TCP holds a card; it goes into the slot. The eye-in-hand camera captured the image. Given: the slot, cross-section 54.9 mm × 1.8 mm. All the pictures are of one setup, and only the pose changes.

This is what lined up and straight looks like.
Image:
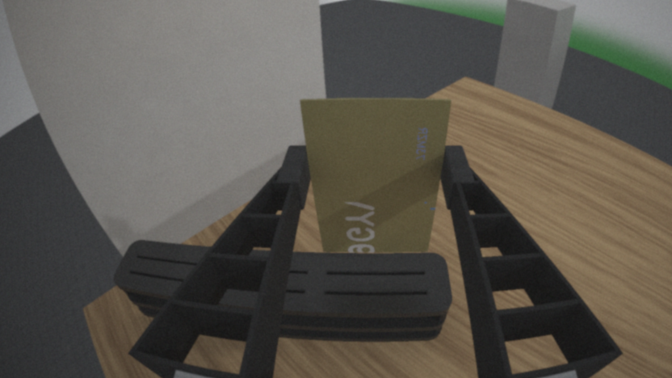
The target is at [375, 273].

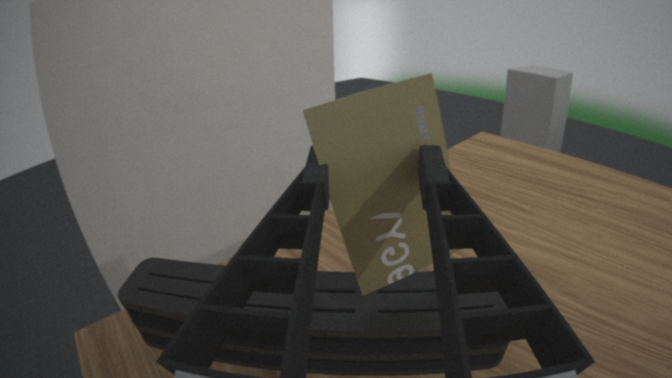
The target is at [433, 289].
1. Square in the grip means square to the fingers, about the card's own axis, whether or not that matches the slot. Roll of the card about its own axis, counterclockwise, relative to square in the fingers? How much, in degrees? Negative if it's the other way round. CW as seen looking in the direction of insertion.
22
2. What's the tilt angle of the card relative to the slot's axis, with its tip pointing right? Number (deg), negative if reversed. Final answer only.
14
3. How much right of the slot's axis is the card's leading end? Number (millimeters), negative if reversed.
-10
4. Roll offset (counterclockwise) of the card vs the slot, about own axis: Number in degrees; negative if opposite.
22
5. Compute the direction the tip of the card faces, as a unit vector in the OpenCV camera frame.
[0.24, 0.91, 0.34]

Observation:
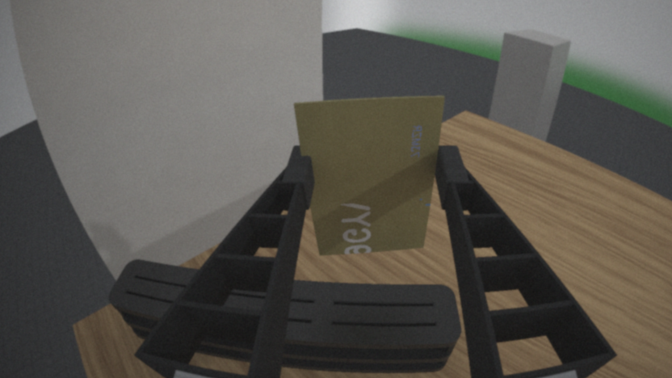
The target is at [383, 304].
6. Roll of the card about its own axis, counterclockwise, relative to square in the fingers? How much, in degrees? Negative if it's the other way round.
6
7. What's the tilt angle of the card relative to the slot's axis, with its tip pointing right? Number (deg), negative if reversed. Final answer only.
2
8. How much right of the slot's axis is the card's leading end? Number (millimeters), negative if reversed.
-9
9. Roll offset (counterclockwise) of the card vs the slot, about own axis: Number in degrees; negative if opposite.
6
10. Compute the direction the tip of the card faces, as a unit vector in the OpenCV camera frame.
[0.00, 0.78, 0.62]

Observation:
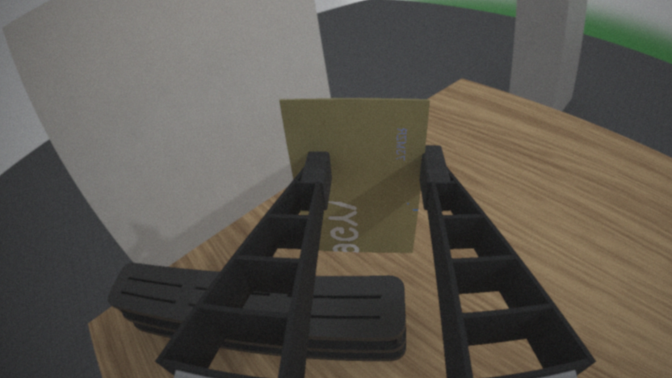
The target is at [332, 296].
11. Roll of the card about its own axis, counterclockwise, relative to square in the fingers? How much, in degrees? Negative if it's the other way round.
-1
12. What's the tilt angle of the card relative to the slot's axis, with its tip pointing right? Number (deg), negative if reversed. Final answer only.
-5
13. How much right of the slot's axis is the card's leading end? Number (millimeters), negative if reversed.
21
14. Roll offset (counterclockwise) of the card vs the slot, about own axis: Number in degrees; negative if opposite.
0
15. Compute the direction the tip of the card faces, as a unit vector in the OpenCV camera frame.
[0.00, 0.78, 0.62]

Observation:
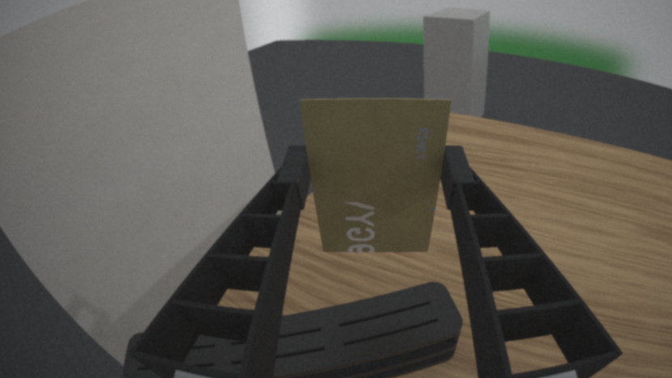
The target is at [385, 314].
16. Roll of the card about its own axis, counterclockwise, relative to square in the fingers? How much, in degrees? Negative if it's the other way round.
0
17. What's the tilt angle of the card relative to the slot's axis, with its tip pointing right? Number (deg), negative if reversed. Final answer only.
-3
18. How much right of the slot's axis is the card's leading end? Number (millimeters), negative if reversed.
-3
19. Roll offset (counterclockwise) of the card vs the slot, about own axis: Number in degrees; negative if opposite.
-15
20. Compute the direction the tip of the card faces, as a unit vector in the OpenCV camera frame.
[0.00, 0.78, 0.62]

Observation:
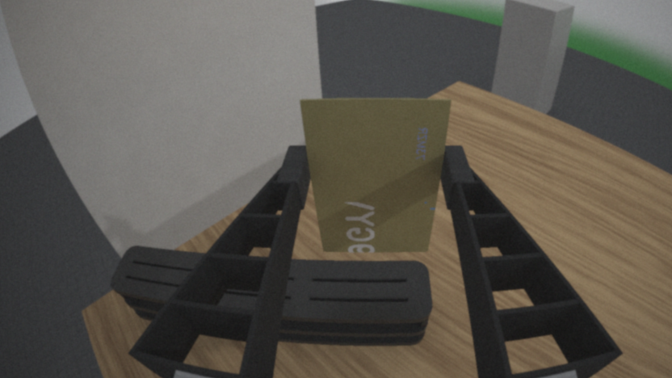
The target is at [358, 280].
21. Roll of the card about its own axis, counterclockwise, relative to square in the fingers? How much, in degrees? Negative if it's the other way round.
0
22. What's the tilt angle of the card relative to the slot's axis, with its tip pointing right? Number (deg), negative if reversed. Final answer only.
0
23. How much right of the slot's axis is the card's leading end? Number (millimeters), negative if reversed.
10
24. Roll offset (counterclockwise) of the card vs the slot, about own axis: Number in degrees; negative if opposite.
0
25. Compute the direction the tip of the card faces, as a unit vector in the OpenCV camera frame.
[0.00, 0.78, 0.62]

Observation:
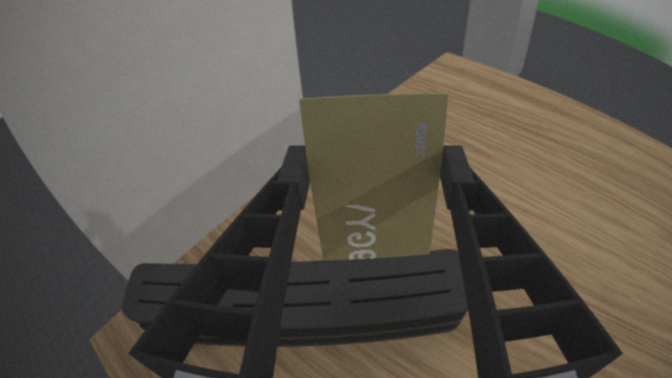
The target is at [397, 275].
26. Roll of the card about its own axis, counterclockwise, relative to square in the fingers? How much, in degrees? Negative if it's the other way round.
4
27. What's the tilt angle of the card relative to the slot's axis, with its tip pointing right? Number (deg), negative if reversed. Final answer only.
2
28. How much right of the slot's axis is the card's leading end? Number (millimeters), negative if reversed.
-12
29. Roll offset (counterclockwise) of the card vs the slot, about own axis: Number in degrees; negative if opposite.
-2
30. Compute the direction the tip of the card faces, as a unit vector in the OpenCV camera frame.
[0.01, 0.83, 0.56]

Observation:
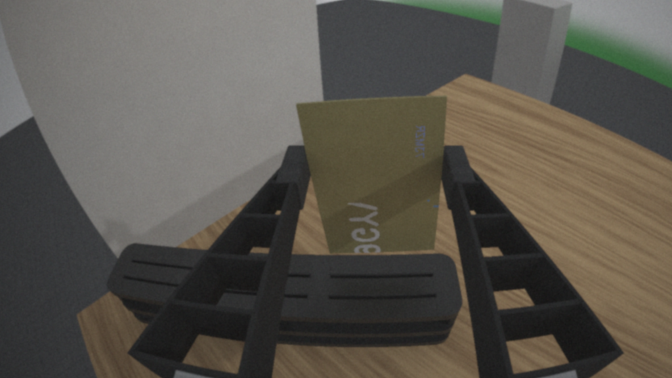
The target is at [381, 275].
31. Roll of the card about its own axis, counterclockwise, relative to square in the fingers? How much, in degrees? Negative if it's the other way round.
0
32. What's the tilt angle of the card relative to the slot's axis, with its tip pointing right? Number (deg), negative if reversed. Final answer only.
3
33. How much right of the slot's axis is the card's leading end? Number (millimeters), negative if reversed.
0
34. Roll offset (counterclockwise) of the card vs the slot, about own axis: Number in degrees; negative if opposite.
-1
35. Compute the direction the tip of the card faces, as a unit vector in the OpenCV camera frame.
[0.06, 0.78, 0.62]
